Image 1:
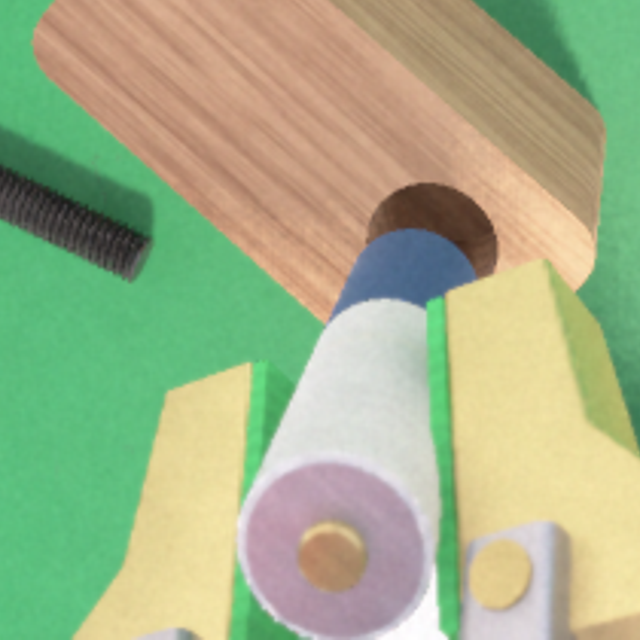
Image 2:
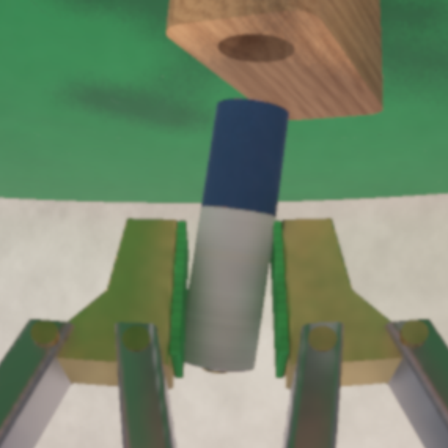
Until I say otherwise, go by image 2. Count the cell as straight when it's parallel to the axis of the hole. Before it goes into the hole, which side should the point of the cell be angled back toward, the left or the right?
It should be angled back toward the left.
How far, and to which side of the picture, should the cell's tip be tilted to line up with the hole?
5° to the left
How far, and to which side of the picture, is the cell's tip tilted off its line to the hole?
5° to the right
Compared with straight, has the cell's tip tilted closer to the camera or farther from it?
Closer to the camera.
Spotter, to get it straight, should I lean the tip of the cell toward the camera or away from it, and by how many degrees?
Away from the camera, 2°
